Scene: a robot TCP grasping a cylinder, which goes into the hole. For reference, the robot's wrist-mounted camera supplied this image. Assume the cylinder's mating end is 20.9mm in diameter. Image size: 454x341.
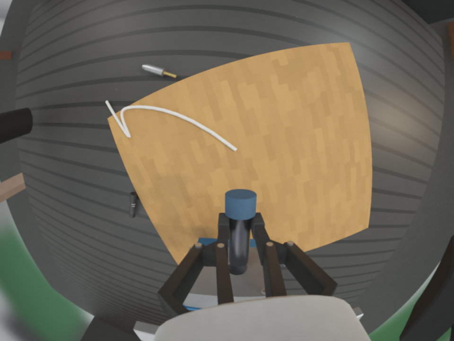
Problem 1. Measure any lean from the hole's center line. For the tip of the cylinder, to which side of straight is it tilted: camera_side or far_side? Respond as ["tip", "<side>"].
["tip", "camera_side"]
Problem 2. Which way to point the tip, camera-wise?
Away from the camera.
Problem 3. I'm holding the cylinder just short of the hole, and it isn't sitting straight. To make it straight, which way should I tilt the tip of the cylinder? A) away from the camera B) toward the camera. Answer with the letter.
A
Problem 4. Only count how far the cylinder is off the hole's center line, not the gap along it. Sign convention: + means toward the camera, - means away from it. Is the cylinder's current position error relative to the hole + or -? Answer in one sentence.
The error is -.
